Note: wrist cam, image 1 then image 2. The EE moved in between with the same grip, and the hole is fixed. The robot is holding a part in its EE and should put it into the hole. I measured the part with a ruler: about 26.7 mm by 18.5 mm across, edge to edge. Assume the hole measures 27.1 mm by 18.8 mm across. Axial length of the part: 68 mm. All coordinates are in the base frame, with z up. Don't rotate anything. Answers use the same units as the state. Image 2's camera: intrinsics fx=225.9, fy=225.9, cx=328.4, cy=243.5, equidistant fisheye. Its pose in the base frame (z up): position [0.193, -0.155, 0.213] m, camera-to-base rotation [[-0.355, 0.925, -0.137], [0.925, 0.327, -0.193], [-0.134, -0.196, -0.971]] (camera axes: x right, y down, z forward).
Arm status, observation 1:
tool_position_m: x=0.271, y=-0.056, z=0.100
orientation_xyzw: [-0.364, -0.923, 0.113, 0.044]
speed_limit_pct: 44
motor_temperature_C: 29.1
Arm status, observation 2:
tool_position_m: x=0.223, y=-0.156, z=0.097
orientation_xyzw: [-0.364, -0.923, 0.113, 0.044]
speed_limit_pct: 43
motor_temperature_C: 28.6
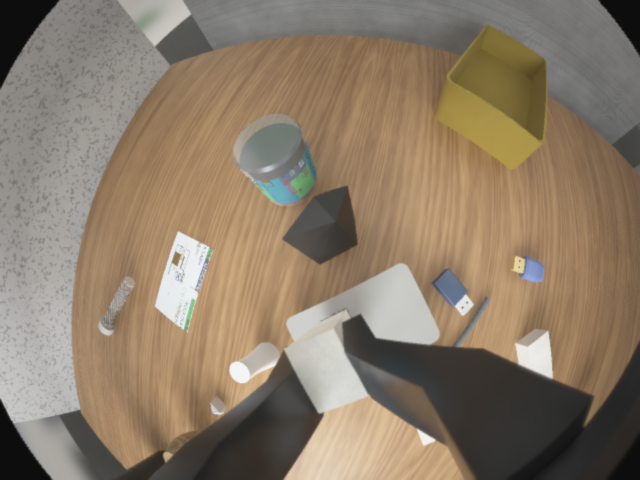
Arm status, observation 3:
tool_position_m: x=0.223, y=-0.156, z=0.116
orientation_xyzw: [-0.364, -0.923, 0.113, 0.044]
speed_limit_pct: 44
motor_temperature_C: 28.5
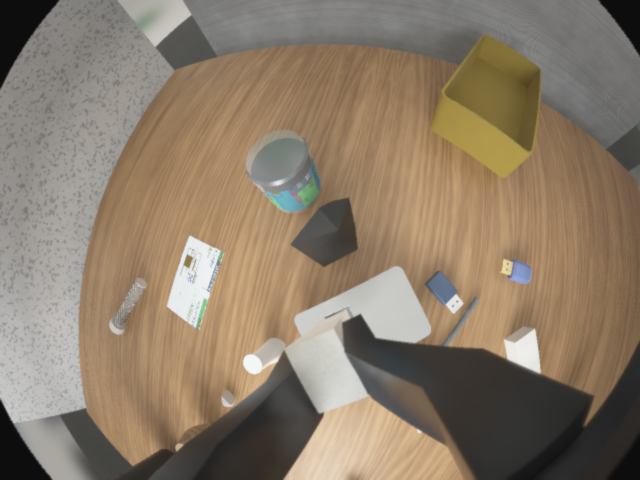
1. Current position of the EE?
x=0.223, y=-0.156, z=0.116
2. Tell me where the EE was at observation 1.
x=0.271, y=-0.056, z=0.100
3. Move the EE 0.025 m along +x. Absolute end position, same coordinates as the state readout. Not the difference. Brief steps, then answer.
Now at x=0.223, y=-0.156, z=0.116
Move by x=0.025, y=0.000, z=0.000
x: 0.223 + 0.025 = 0.248
y: -0.156 + 0.000 = -0.156
z: 0.116 + 0.000 = 0.116
Answer: x=0.248, y=-0.156, z=0.116
